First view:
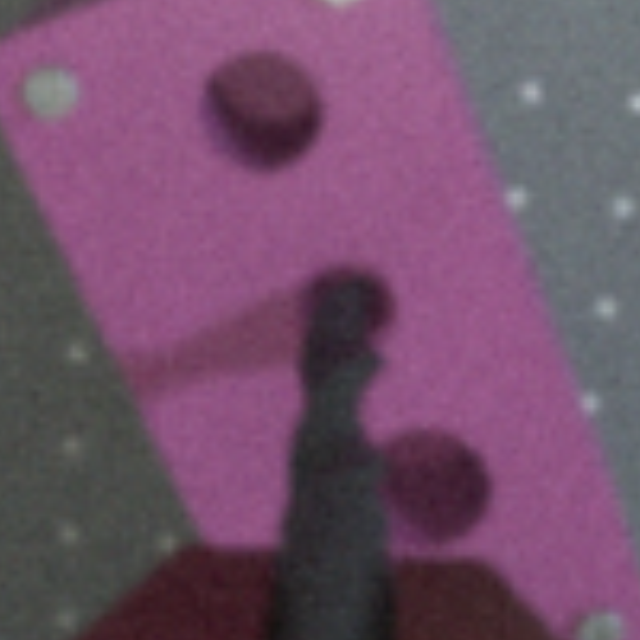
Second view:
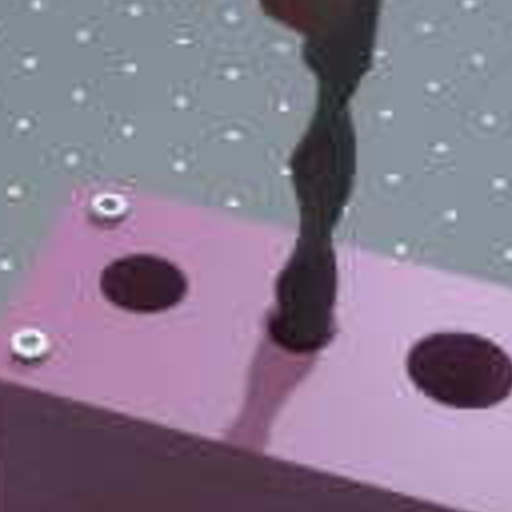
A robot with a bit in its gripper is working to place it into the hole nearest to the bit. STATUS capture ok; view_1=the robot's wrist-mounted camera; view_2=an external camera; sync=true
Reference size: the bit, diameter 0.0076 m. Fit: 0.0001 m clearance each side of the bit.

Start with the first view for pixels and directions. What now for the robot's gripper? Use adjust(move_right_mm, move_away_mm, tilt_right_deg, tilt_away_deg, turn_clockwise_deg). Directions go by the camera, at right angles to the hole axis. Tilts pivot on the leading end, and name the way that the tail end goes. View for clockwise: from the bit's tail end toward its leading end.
adjust(0.0, 0.0, 0, 0, 0)
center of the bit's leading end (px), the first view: [345, 311]
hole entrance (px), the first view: [345, 310]
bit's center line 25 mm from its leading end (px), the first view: [340, 431]
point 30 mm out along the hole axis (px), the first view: [339, 460]
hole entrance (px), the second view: [299, 325]
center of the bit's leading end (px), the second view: [300, 324]
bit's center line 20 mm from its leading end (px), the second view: [317, 199]
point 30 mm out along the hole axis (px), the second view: [327, 131]
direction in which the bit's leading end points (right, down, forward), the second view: [-0.06, 0.74, 0.67]
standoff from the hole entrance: 0.2 mm
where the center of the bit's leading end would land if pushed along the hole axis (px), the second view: [300, 325]
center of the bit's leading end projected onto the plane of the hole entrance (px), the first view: [345, 310]

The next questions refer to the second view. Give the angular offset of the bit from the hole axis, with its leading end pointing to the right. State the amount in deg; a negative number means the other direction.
0
